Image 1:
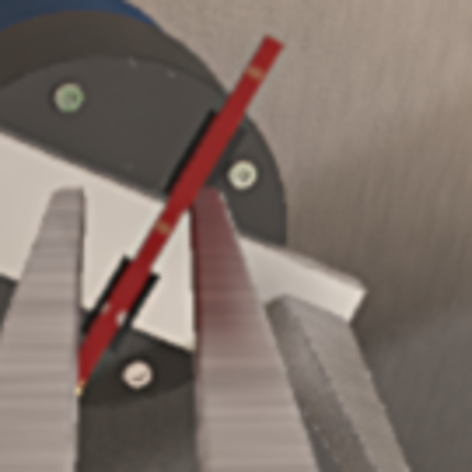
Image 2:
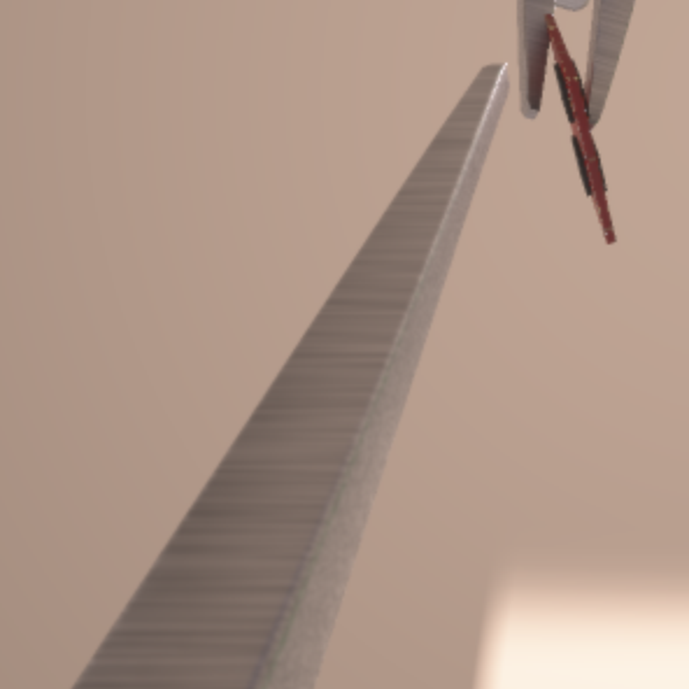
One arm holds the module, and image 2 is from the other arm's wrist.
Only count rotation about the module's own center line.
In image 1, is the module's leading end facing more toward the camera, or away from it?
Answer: away
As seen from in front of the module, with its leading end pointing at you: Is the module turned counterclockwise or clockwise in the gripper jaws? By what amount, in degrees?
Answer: counterclockwise, 30.7 deg
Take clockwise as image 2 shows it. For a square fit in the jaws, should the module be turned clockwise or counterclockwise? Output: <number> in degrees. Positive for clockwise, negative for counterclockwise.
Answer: +30.7
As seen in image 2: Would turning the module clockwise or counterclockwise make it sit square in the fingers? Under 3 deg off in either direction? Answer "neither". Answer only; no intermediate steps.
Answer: clockwise
